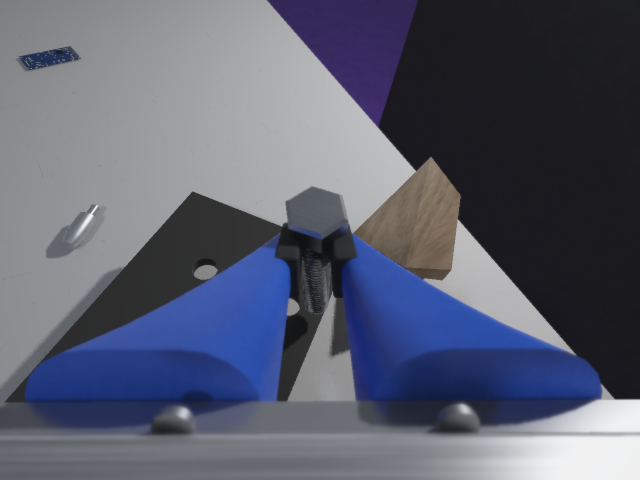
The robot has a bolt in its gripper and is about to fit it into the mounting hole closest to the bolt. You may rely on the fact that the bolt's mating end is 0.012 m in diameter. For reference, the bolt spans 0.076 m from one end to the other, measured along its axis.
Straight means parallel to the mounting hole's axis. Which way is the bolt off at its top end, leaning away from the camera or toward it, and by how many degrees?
Toward the camera, 5°
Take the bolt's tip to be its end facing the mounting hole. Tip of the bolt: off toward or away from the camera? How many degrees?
Away, 5°
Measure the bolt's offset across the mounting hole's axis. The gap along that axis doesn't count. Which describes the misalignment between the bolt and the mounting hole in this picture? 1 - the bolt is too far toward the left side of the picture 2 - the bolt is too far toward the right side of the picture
2
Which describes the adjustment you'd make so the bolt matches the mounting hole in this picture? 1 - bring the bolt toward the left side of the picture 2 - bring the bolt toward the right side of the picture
1
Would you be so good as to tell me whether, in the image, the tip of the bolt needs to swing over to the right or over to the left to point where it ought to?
It needs to swing 7° over to the left.
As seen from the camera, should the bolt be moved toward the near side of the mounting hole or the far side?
far
